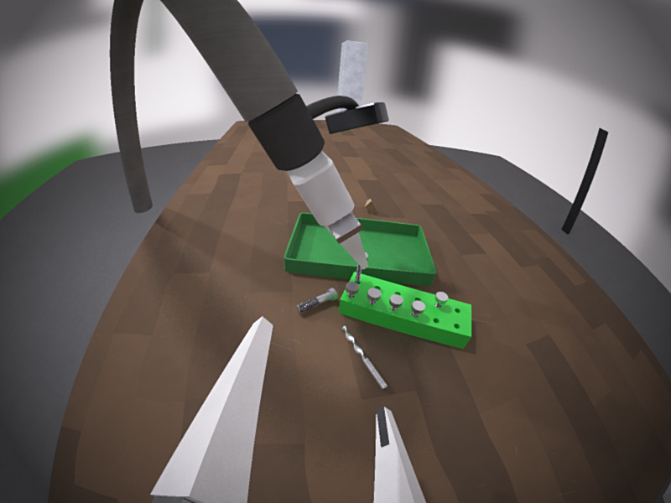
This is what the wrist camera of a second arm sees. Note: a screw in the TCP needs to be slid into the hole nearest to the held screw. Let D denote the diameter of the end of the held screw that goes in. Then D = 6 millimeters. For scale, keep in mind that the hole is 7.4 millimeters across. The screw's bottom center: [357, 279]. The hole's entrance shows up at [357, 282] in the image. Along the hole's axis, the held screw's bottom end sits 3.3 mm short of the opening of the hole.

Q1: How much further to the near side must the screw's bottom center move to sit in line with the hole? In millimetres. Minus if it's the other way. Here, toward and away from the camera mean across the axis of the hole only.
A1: 1
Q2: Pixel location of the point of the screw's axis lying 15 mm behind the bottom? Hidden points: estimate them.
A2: [359, 269]
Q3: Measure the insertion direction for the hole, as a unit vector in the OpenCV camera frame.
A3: [-0.08, 0.81, 0.58]
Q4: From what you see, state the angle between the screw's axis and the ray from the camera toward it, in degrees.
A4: 48°
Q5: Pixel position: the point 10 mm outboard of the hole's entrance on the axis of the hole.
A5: [358, 275]
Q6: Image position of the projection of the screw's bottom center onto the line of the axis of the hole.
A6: [357, 280]
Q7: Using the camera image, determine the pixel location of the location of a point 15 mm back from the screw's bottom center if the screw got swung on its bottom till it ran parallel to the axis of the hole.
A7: [359, 269]
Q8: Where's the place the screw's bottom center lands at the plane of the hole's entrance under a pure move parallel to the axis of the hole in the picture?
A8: [357, 281]
